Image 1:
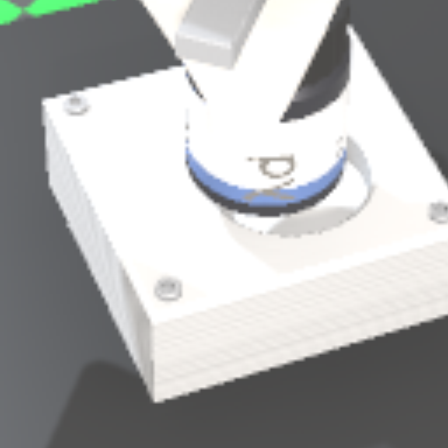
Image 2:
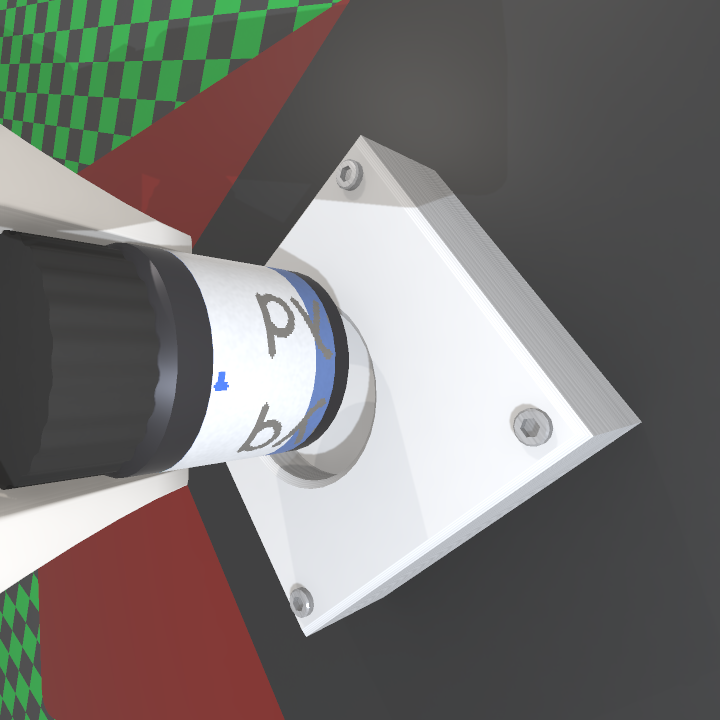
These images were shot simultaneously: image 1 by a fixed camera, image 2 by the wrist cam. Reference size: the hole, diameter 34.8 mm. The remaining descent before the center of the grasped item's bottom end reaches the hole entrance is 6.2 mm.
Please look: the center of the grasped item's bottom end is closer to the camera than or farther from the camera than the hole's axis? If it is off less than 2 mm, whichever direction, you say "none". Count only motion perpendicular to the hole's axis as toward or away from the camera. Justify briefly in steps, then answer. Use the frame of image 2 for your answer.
Image 2: leading end at (289, 361), hole at (300, 392)
Image 1: leading end at (265, 165), hole at (288, 169)
Let g be the gap along the axis, d the offset away from image 2's camera, and s the offset downward in image 2
s ≈ -5.9 mm
In image 2 it looks 1.9 mm out along the axis: 0.71 g + 0.7 d + 0.03 s = 1.9
In image 1 it looks -4.6 mm across the axis (right is positive): 0.97 d + 0.23 s = -4.6
Solving: g = 6.2 mm, d = -3.3 mm
=> closer
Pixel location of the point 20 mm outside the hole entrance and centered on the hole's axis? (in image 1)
(290, 100)
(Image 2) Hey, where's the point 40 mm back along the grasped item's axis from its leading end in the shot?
(64, 360)
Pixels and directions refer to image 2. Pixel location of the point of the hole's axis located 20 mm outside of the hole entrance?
(216, 396)
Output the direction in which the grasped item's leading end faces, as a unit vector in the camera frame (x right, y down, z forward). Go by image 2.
[0.64, 0.01, 0.77]
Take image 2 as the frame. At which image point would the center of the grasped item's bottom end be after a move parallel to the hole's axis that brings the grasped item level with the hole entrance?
(312, 361)
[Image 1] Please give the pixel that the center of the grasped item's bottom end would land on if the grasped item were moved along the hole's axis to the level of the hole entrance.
(265, 185)
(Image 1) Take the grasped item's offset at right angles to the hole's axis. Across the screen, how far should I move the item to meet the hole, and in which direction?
4.7 mm to the right
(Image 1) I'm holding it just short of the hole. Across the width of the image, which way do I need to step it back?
To the right.
